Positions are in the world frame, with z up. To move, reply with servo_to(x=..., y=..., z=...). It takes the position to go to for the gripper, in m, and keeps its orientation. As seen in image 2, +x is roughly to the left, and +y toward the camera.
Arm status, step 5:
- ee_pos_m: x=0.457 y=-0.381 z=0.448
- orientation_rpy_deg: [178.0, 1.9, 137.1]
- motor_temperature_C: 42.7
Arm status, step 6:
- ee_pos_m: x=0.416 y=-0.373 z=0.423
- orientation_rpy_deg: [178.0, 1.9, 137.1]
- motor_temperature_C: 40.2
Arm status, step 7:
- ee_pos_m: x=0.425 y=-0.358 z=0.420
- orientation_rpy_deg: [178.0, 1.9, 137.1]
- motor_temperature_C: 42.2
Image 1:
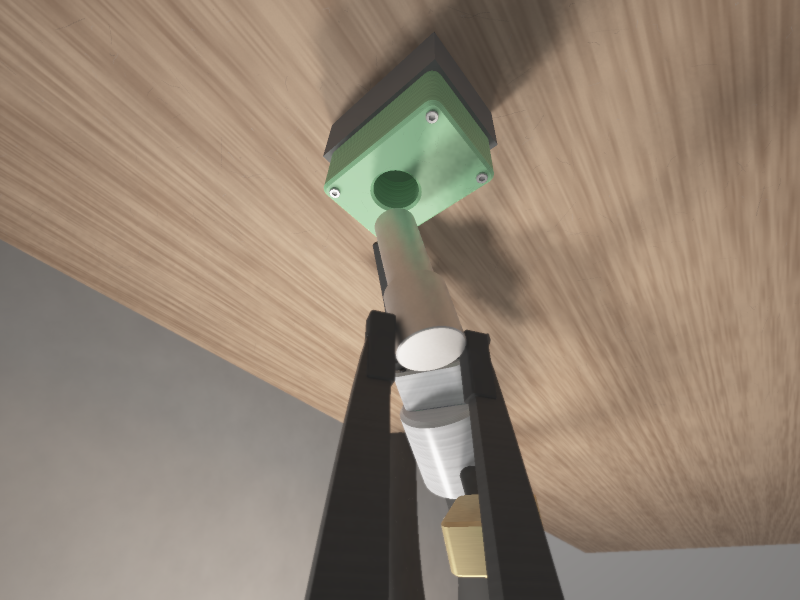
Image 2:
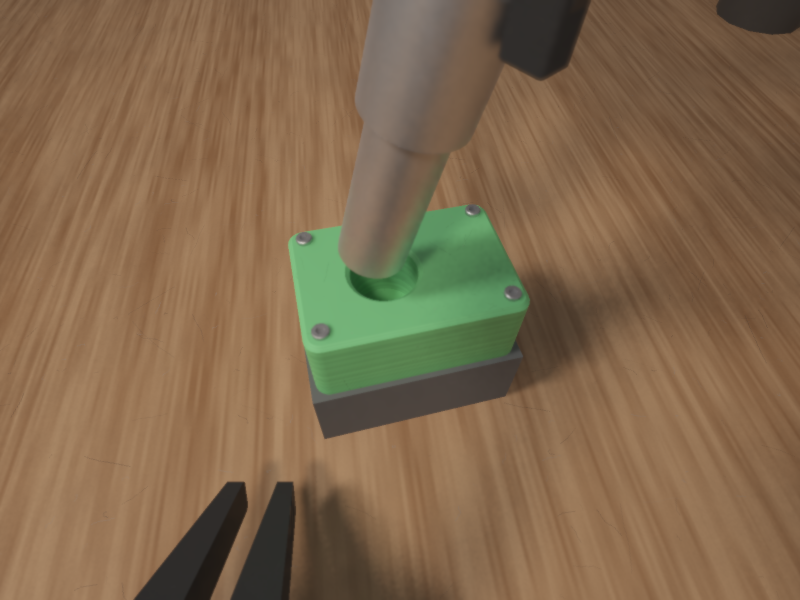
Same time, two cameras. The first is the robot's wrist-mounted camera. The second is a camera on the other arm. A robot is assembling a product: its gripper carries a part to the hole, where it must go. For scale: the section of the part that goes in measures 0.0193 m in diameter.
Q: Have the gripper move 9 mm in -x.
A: servo_to(x=0.416, y=-0.358, z=0.420)
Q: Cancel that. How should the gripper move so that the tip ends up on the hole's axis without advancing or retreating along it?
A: servo_to(x=0.423, y=-0.365, z=0.420)
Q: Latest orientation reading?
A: [178.0, 1.9, 137.1]
